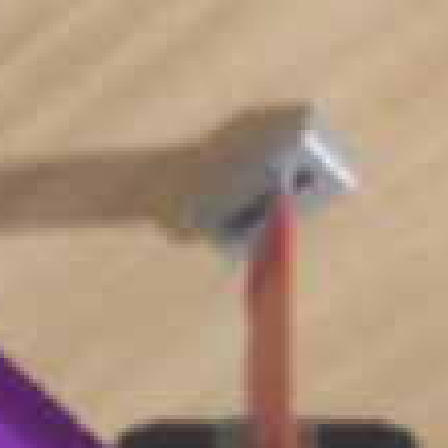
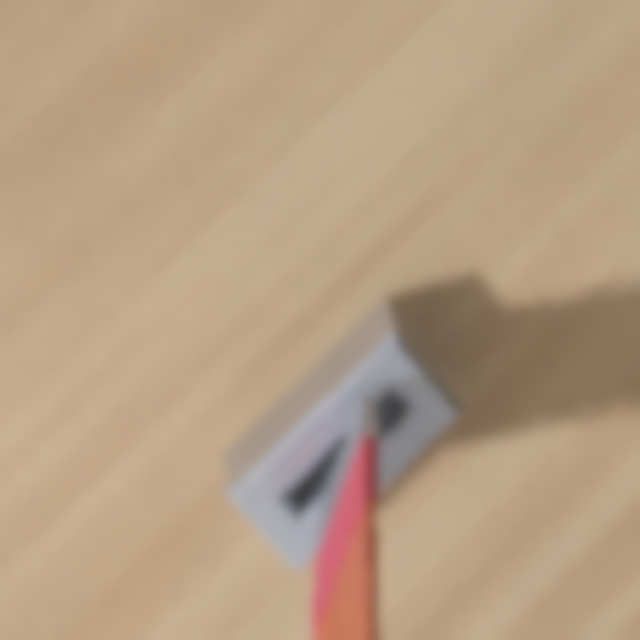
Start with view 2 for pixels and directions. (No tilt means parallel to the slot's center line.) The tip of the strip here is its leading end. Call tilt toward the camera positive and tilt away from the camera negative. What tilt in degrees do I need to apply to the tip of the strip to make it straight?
-3°
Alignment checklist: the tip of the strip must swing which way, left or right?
left
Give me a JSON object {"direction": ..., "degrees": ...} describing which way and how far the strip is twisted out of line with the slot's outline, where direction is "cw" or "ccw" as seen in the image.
{"direction": "ccw", "degrees": 28}
